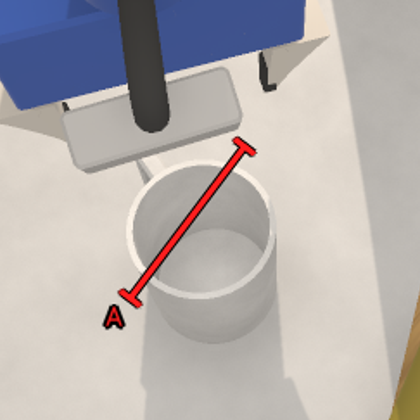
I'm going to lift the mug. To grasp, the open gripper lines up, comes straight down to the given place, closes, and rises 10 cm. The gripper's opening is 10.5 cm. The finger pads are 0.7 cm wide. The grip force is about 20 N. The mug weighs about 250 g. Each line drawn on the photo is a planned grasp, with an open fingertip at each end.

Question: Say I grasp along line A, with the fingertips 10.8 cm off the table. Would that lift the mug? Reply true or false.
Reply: false
